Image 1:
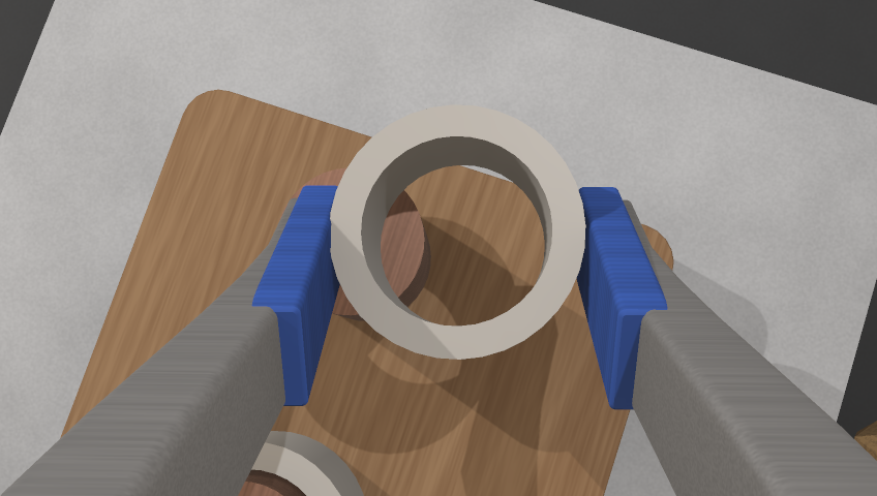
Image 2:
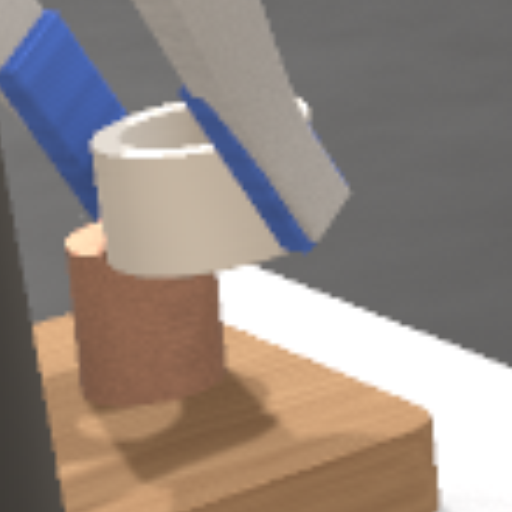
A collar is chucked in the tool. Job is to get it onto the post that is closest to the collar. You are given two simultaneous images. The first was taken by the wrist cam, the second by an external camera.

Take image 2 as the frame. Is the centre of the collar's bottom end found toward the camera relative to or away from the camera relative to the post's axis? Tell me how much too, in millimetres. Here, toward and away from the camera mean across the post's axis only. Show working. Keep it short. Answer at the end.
Leading end at (216, 241), post at (139, 233)
Gap along the axis ≈ 0.8 mm
Pushed straight on, it lands at (216, 246)
Its miss has a component of 23.7 px toward the camera
Scale that way ≈ 1.69 px/mm
Offset = 23.7 / 1.69 = 14.0 mm
=> toward, 14.0 mm
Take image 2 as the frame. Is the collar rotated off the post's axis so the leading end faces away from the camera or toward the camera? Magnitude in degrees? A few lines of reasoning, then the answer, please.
If it were straight, the collar would be seen about 73° from end-on
It's seen about 74° from end-on
Its rear end leans 74 - 73 = 1° away from the camera, so its leading end points toward the camera
=> toward, 1°
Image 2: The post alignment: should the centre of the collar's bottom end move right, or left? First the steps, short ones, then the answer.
Leading end at (216, 241), post at (139, 233)
Gap along the axis ≈ 0.8 mm
Pushed straight on, it lands at (216, 246)
Its miss has a component of 75.8 px right
Scale that way ≈ 5.94 px/mm
Offset = 75.8 / 5.94 = 12.8 mm
=> left
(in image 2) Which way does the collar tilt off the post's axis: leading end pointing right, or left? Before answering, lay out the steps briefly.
Leading end at (216, 241)
10 mm back along its center line: (208, 184)
If it were straight, that would be at (210, 184)
The difference has a component of 2.1 px left
At about 5.99 px/mm, that's 2.1 / 5.99 = 0.4 mm
Its rear end leans asin(0.4 / 10) = 2° that way, so its leading end points right
=> right
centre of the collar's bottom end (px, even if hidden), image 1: (461, 245)
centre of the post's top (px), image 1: (349, 240)
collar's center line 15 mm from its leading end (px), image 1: (457, 234)
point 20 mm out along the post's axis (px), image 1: (331, 222)
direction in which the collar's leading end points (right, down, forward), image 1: [0.07, 0.11, 0.99]
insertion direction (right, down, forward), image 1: [0.03, 0.12, 0.99]
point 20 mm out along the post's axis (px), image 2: (127, 121)
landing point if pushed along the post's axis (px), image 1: (462, 246)
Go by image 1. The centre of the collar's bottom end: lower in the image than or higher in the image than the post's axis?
lower
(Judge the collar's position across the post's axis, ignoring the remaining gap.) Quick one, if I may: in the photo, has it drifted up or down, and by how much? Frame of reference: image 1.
Down, 1.1 mm
